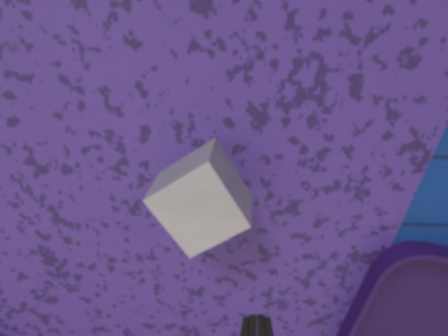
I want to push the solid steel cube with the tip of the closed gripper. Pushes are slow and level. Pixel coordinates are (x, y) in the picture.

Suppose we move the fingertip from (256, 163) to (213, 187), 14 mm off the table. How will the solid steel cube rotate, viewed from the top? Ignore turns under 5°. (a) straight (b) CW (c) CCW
a
